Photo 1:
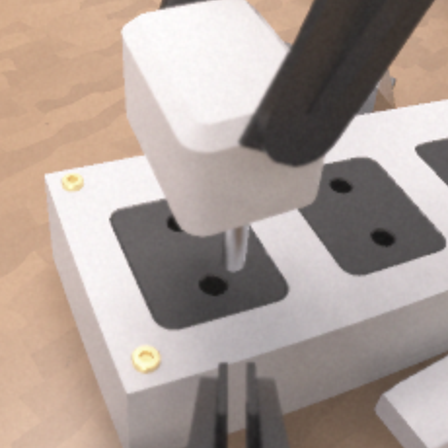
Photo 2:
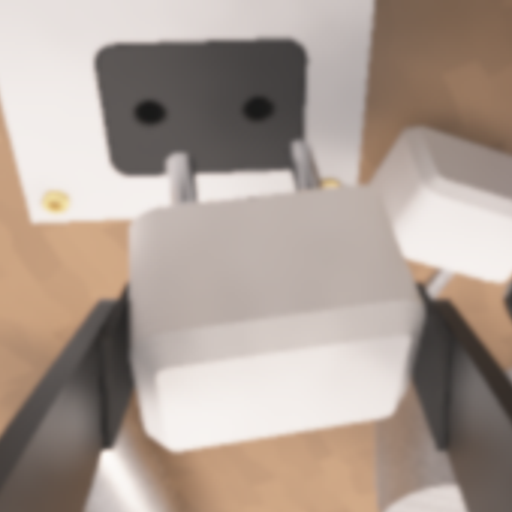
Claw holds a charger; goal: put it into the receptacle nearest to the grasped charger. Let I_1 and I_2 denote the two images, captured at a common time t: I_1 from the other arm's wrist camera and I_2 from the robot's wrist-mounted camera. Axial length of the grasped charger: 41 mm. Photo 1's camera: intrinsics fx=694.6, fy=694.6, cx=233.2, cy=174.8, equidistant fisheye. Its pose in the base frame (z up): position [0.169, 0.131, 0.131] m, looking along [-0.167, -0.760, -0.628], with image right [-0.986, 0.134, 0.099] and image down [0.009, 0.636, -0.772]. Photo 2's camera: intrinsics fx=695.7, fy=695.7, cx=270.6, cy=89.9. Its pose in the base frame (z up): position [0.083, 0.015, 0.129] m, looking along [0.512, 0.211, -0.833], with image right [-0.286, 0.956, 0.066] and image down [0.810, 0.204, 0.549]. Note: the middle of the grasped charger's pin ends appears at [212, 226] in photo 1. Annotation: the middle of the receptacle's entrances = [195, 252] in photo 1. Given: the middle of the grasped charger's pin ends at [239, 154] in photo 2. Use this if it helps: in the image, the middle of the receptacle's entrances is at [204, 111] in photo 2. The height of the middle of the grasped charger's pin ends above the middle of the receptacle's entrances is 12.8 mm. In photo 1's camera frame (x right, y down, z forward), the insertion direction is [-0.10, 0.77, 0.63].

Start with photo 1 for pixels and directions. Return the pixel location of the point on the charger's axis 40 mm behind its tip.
[222, 56]
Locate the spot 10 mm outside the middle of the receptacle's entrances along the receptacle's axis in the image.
[198, 217]
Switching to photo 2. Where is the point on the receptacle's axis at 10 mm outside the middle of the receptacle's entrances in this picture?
[203, 146]
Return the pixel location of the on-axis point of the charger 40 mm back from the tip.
[283, 389]
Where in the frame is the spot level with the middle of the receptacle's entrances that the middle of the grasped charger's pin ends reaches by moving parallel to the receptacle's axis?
[237, 109]
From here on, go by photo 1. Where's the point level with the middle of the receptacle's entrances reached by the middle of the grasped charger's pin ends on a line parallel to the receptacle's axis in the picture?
[207, 271]
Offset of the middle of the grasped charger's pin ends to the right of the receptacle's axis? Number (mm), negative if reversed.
3
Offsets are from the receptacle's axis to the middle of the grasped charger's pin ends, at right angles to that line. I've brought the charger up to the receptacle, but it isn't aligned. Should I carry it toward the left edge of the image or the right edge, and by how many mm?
The left edge, 3 mm
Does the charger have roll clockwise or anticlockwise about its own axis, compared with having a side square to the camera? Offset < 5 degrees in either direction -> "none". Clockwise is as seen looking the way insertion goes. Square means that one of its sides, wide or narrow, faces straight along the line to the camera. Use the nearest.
Anticlockwise
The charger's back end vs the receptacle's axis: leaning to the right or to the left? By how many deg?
Left, 2 degrees
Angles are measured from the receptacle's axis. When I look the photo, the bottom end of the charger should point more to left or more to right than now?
left
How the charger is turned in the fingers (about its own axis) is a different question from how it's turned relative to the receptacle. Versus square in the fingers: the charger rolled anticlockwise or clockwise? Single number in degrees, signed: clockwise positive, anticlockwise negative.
1
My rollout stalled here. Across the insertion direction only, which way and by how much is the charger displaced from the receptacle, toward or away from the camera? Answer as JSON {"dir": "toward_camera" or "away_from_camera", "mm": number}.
{"dir": "toward_camera", "mm": 5}
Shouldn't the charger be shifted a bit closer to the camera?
No
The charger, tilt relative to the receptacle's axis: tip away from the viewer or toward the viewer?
Away
